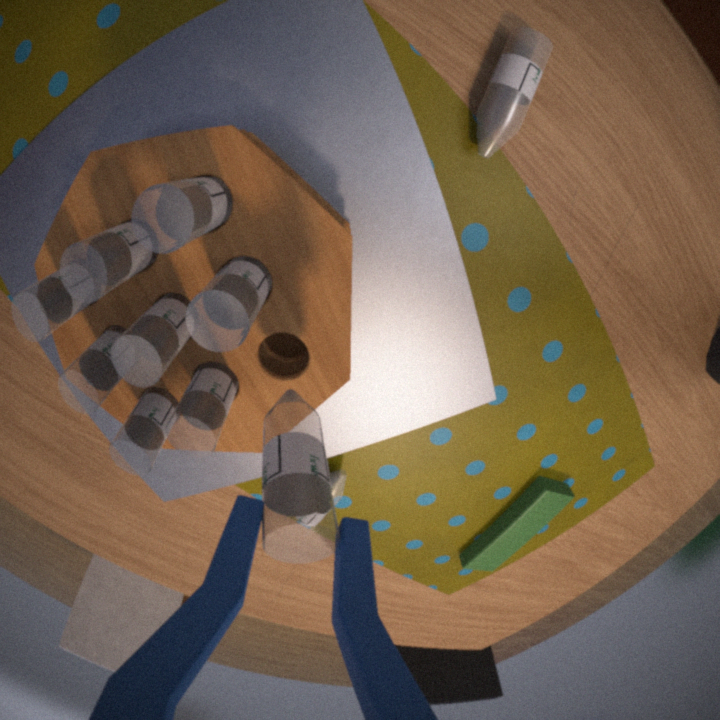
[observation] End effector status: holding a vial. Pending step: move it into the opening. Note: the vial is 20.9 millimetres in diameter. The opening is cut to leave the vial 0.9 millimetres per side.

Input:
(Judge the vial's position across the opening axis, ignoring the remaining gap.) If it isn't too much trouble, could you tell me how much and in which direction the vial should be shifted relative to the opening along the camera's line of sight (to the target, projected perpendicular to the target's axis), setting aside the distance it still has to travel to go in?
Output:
6.2 mm toward the camera
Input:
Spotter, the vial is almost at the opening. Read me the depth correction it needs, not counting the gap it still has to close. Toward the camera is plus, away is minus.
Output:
+6.2 mm
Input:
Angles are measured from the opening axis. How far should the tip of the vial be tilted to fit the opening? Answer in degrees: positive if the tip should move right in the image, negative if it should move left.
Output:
+7.4°
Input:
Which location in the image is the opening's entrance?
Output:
(282, 357)
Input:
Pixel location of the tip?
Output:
(290, 394)
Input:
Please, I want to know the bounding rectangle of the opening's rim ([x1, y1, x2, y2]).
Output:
[257, 333, 309, 379]
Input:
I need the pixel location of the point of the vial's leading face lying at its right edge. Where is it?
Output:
(297, 395)
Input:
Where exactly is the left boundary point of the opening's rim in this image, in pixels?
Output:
(257, 351)
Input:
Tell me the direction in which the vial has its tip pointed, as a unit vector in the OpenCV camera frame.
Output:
[-0.18, -0.51, 0.84]
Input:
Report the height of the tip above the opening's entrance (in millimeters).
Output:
17.2 mm
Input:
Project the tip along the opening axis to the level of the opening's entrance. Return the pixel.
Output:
(294, 372)
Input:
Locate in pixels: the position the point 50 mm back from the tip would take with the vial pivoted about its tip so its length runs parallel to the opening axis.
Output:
(275, 488)
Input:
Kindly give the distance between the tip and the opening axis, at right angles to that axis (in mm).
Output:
8.9 mm
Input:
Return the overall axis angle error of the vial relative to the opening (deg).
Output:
7.4°
